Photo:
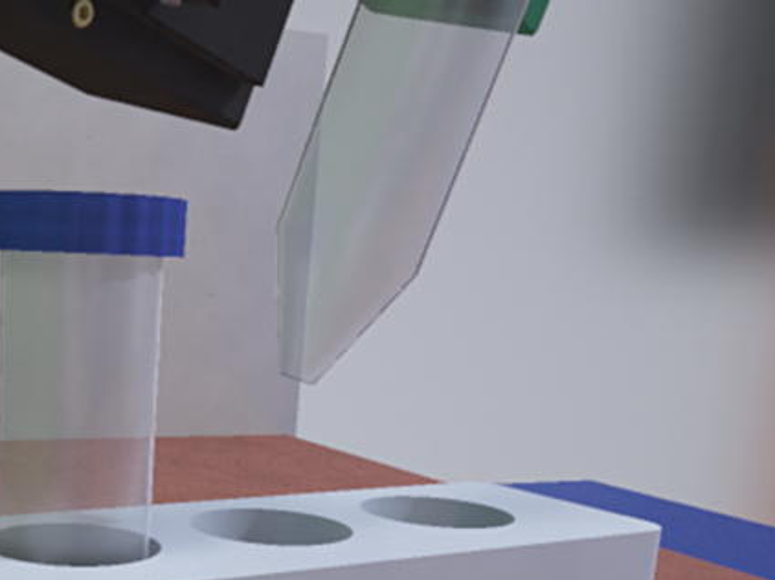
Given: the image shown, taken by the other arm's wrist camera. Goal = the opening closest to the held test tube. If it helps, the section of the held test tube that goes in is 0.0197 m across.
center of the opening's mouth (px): [269, 525]
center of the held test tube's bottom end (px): [296, 379]
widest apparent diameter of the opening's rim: 166 px
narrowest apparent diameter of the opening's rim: 36 px
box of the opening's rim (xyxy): [188, 508, 353, 545]
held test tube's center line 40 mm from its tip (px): [412, 79]
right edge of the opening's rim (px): [353, 532]
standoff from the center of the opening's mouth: 20.7 mm
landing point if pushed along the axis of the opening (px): [284, 528]
